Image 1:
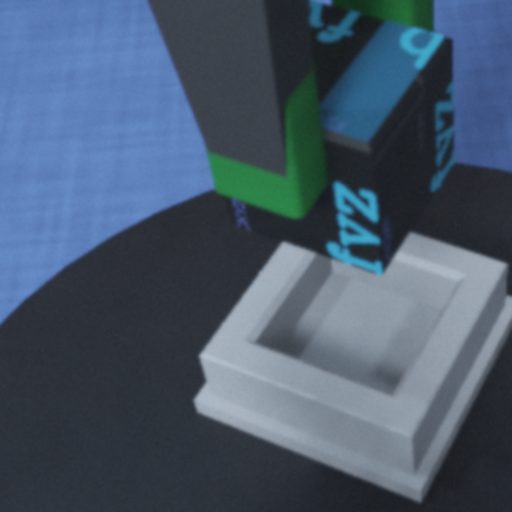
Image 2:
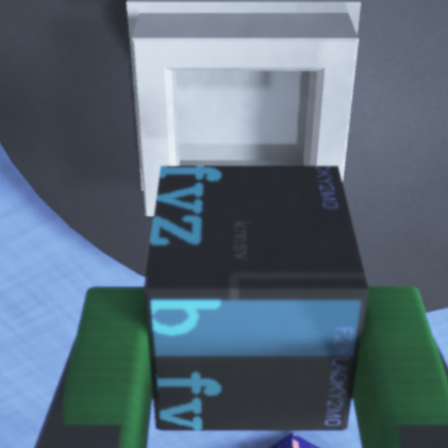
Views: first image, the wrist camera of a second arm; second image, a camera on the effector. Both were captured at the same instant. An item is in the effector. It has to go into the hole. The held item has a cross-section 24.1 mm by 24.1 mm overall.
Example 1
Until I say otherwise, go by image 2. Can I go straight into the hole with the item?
Yes. It's lined up and straight, so guide it straight in.
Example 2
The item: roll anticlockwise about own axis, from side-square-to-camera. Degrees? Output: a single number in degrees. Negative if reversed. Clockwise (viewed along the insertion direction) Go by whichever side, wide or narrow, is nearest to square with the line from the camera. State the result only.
-3
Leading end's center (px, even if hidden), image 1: (345, 196)
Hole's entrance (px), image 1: (358, 306)
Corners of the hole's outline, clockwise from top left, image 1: (327, 232), (458, 277), (392, 390), (253, 337)
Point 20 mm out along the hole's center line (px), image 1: (348, 223)
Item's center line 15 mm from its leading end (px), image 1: (337, 120)
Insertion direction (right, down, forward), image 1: [0.02, 0.67, 0.74]
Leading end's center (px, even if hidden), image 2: (247, 230)
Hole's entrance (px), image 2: (243, 135)
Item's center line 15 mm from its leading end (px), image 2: (251, 306)
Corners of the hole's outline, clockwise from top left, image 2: (171, 73), (318, 73), (308, 191), (176, 191)
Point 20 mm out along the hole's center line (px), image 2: (246, 205)
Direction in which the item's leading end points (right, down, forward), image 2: [0.00, -0.53, 0.85]
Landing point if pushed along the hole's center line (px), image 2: (243, 135)
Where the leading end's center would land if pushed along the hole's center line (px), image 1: (358, 306)
